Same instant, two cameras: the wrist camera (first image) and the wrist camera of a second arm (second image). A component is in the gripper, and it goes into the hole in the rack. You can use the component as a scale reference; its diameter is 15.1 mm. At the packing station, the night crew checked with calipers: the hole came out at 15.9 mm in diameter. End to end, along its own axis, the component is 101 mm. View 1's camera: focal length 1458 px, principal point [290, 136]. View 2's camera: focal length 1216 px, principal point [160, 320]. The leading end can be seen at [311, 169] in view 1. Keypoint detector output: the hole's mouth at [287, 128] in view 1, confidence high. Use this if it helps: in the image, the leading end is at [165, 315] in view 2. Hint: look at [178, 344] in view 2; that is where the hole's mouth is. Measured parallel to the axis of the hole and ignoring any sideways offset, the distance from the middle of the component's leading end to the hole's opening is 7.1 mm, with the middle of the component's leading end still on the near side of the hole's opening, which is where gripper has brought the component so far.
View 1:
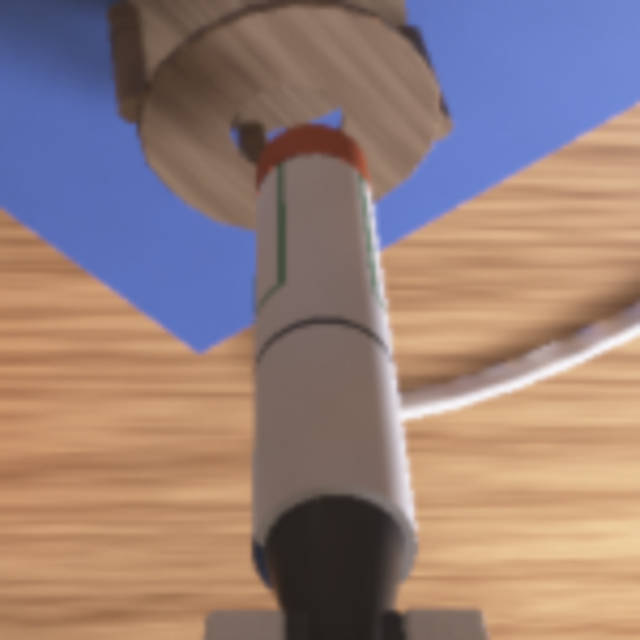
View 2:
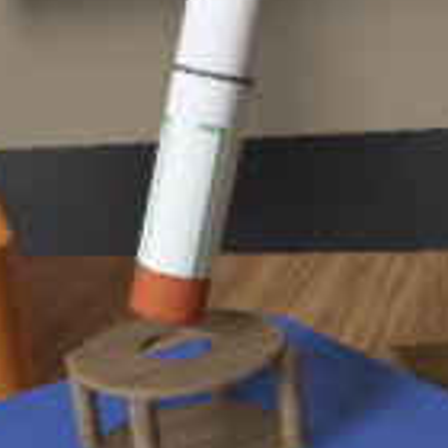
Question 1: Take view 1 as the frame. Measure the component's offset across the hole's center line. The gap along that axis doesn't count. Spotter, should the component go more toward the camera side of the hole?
Yes

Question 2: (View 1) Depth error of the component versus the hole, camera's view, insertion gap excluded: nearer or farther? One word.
farther

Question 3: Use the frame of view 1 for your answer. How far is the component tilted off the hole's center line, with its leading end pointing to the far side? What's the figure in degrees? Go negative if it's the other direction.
18.2

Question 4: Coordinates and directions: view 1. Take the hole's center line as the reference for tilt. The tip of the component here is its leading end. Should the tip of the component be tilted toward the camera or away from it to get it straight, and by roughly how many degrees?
Toward the camera, 18.2°

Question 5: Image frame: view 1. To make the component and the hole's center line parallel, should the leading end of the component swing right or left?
Left

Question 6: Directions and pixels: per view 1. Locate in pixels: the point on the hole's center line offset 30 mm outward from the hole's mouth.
[325, 291]

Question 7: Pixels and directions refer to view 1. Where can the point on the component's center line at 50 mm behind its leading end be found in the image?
[325, 391]

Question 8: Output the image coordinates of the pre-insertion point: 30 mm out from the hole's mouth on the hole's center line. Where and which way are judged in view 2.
[160, 200]

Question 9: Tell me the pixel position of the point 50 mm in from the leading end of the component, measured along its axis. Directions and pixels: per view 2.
[216, 62]

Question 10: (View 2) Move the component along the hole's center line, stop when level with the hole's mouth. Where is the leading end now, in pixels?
[170, 349]

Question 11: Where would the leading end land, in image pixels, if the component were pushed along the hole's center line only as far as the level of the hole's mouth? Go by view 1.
[303, 134]
